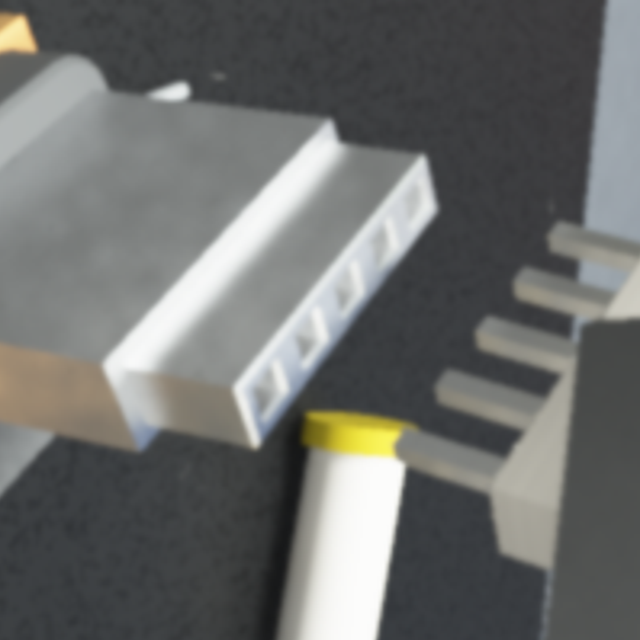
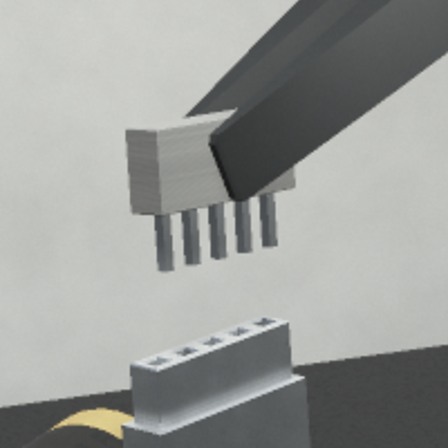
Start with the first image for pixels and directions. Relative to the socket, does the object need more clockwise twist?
Yes.
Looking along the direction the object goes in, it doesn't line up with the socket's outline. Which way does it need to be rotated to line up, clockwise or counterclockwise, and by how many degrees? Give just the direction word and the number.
clockwise 1.8
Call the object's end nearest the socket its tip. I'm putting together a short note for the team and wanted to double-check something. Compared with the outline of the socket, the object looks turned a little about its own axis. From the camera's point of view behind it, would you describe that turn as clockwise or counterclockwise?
Counterclockwise
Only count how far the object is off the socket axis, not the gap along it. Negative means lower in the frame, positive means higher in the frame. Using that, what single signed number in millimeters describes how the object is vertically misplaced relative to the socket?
-2 mm
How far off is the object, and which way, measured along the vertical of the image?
2 mm toward the bottom
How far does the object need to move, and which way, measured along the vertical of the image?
2 mm toward the top
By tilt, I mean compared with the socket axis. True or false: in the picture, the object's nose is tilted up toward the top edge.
True
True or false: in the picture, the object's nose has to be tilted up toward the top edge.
False
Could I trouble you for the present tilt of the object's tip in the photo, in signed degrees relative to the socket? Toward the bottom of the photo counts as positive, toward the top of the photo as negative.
-6.0°
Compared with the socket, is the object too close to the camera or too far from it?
Too close
